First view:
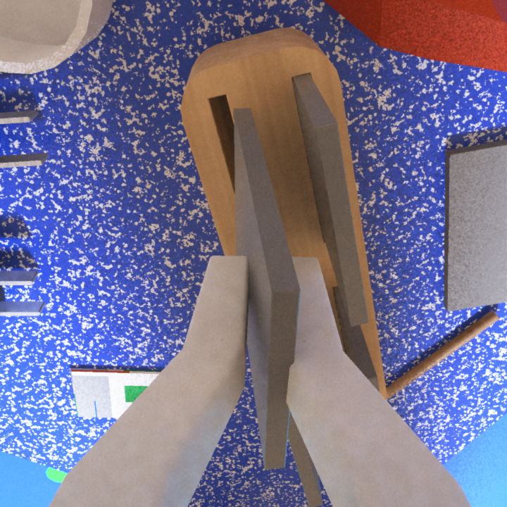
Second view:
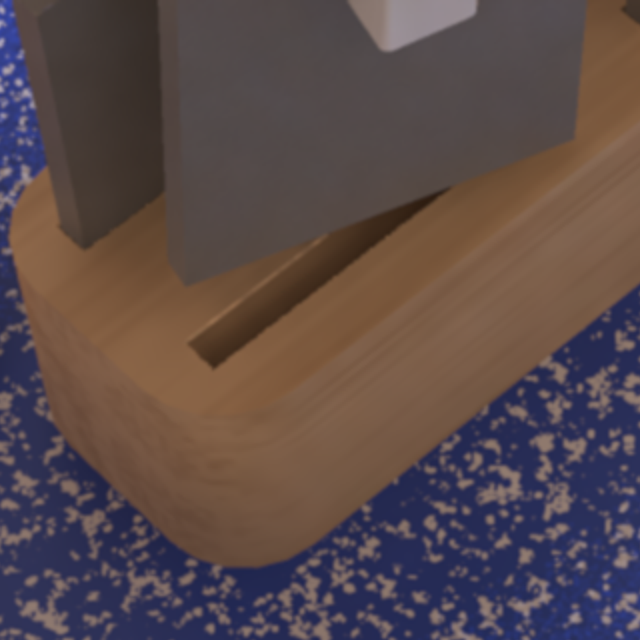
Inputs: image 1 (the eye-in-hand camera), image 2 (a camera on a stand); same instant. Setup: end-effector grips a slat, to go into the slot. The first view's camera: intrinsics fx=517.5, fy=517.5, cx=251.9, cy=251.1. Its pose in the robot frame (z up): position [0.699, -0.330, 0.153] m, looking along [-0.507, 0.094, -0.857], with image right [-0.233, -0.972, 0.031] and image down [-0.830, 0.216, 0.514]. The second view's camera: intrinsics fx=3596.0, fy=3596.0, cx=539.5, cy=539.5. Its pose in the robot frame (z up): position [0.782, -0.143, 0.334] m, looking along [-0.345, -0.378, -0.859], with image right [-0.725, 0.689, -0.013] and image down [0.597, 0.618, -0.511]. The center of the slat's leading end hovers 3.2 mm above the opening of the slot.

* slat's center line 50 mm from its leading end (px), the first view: (268, 335)
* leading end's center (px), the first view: (242, 192)
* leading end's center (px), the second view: (374, 200)
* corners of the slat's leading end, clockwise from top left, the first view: (233, 108), (250, 107), (250, 260), (236, 261)

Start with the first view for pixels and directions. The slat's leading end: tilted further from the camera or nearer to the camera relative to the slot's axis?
nearer

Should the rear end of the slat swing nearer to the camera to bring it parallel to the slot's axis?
yes
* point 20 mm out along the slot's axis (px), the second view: (356, 109)
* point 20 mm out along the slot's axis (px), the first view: (241, 218)
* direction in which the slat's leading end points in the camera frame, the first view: [-0.11, -0.62, 0.78]
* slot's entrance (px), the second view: (367, 226)
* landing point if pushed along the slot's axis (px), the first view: (242, 187)
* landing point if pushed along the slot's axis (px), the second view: (376, 218)

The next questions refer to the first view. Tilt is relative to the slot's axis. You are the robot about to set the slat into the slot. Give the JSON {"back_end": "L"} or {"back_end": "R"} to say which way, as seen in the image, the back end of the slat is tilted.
{"back_end": "R"}

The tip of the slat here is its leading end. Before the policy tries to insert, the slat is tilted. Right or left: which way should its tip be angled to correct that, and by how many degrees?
Right, 4 degrees

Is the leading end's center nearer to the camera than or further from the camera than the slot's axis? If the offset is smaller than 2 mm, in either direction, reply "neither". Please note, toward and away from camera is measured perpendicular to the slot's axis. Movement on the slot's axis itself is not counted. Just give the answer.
neither

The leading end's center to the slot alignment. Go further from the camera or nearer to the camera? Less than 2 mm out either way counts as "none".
none
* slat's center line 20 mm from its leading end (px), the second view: (379, 61)
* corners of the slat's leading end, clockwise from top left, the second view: (167, 262), (555, 116), (574, 140), (185, 288)
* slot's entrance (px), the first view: (240, 183)

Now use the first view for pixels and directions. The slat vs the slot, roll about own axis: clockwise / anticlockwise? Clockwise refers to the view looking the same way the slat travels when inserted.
clockwise

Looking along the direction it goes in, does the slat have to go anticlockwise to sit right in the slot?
Yes

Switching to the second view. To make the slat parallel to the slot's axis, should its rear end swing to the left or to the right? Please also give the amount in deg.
left, 5°

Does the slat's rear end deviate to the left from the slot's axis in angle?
no

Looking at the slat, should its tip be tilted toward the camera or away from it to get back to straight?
away

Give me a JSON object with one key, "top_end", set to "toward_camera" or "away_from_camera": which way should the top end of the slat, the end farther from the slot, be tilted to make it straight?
{"top_end": "toward_camera"}
